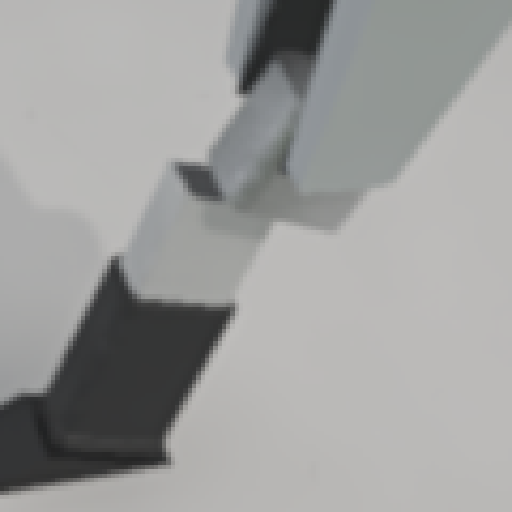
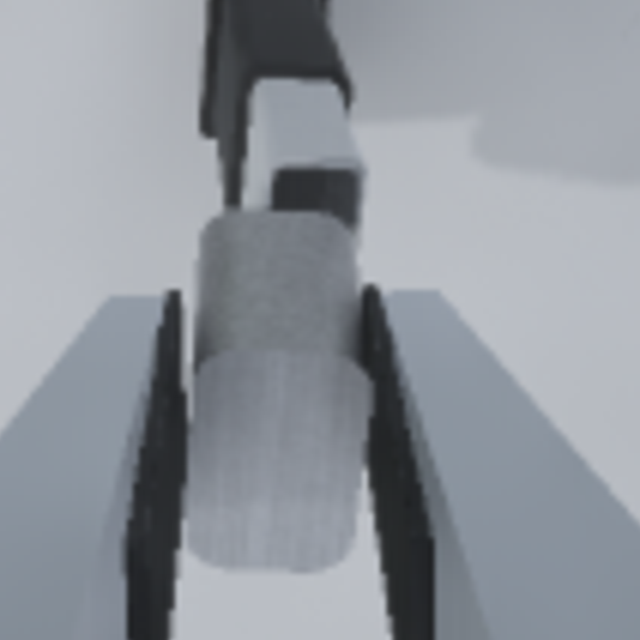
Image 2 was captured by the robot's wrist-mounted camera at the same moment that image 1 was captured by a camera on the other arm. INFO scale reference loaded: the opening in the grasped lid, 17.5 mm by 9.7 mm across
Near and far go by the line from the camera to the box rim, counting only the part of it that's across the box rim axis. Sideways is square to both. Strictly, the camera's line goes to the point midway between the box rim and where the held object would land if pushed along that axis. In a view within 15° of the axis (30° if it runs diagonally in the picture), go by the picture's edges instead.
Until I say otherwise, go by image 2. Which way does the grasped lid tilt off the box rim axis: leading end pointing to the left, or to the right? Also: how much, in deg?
right, 5°

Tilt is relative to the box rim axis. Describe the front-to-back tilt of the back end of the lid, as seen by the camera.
Leaning away from the camera

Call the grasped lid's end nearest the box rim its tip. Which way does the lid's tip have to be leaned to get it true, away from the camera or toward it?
Away

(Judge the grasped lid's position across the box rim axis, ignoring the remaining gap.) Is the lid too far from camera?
Yes

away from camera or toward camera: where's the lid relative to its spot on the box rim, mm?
away from camera, 4.7 mm

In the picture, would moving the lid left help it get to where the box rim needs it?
No

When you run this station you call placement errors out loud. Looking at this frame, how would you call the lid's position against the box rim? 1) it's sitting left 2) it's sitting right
1

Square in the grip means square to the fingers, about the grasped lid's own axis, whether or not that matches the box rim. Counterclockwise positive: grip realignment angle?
+5°

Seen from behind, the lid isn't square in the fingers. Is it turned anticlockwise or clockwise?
clockwise
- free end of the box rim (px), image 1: [225, 184]
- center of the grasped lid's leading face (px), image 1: [273, 192]
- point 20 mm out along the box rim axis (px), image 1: [282, 73]
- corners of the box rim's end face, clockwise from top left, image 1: [166, 158], [265, 172], [285, 210], [184, 198]
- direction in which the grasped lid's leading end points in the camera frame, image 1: [-0.39, 0.62, 0.68]
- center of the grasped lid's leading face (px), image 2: [271, 312]
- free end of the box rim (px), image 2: [309, 243]
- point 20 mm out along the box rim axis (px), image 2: [338, 365]
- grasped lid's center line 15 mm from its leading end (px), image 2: [274, 428]
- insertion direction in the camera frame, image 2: [-0.07, -0.33, 0.94]
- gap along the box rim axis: 2.0 mm
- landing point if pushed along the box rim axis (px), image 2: [269, 301]
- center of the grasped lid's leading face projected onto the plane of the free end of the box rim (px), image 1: [267, 202]
